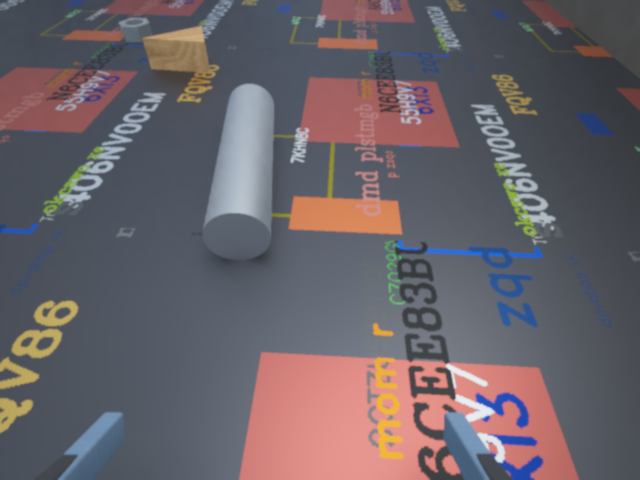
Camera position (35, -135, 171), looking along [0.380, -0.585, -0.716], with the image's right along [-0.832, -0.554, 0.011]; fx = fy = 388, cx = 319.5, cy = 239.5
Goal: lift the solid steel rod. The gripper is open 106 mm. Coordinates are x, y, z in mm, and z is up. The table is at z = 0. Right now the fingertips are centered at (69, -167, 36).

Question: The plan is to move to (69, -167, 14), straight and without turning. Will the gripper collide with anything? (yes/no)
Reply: no

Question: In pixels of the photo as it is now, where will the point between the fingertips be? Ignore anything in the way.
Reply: (287, 447)

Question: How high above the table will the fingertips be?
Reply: 14 mm

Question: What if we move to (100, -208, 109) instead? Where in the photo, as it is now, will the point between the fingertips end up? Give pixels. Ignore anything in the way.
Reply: (270, 150)

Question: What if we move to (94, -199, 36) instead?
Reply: (281, 321)

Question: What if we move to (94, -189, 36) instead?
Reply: (267, 339)

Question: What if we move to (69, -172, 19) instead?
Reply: (295, 429)

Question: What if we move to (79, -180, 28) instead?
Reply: (285, 385)

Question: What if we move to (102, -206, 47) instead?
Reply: (276, 284)
